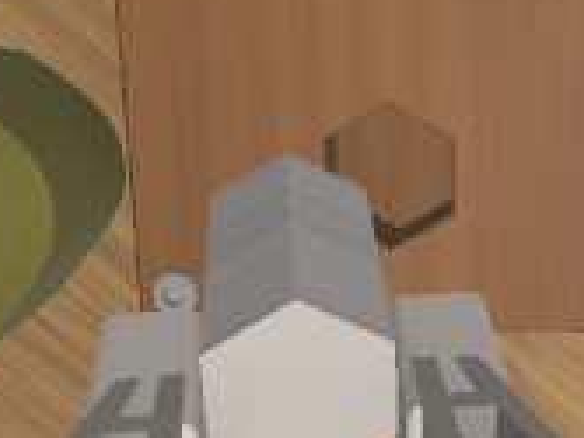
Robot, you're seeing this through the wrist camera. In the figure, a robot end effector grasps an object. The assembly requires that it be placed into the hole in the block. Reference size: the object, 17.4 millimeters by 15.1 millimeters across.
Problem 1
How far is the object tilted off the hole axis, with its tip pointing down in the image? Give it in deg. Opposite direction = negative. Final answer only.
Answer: -11

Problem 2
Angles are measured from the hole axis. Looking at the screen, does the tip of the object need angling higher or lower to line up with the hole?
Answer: Lower

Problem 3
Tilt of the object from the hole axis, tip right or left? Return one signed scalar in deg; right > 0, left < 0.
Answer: -11

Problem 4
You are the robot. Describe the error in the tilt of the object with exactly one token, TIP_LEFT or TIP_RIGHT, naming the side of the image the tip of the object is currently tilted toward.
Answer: TIP_LEFT

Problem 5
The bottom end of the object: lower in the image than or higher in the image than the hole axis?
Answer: higher

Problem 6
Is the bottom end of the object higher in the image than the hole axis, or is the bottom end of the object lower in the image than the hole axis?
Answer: higher

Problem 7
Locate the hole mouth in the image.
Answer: (388, 177)

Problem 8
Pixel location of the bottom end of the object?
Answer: (291, 233)

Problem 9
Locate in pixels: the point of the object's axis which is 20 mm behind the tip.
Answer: (297, 333)

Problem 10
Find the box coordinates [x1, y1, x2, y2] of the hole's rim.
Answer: [323, 107, 453, 245]

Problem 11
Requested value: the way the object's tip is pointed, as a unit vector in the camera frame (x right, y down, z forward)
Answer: [-0.14, -0.46, 0.88]

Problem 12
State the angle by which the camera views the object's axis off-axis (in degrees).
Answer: 25

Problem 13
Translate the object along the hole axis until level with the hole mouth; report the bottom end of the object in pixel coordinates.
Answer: (348, 155)
